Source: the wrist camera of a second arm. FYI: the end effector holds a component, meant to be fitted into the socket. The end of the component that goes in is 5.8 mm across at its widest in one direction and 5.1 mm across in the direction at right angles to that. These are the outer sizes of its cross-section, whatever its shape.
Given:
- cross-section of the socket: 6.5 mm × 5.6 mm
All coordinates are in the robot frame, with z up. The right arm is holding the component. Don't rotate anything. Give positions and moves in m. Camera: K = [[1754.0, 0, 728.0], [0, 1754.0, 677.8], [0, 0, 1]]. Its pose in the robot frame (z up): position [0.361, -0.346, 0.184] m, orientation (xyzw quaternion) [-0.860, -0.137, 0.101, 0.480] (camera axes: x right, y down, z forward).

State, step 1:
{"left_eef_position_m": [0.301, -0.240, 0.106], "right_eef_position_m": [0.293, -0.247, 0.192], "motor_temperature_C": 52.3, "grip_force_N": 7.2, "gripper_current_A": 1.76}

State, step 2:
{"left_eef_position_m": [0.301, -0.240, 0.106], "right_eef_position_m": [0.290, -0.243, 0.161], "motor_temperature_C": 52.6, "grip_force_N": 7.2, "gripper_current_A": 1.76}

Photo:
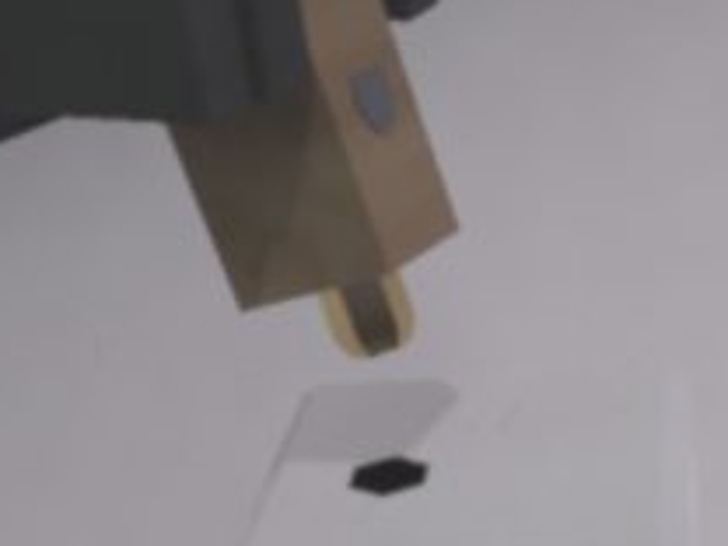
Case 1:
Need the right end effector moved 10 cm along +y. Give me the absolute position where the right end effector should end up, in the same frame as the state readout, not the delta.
[0.290, -0.143, 0.161]
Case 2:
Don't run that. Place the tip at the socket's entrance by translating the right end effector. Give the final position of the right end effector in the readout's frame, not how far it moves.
[0.289, -0.243, 0.151]
